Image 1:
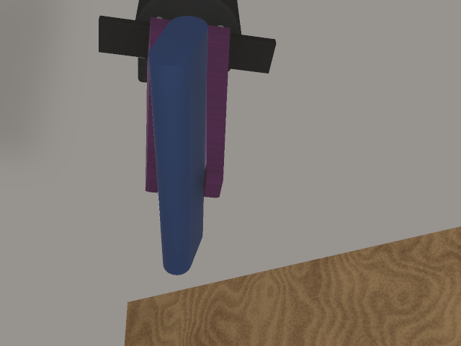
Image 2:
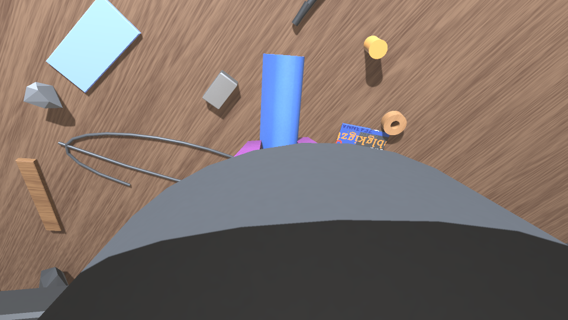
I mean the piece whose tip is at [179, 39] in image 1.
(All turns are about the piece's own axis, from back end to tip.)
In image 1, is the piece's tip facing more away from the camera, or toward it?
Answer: Toward
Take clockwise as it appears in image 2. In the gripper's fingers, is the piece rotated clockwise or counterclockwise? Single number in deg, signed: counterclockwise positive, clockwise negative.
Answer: 18
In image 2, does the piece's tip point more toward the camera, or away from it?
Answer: Away
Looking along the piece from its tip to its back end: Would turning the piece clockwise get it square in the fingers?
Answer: No
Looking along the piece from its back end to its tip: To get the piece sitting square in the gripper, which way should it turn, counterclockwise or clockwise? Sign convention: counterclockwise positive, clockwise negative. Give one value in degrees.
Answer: -18
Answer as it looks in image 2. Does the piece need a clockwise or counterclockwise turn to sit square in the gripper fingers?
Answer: Clockwise
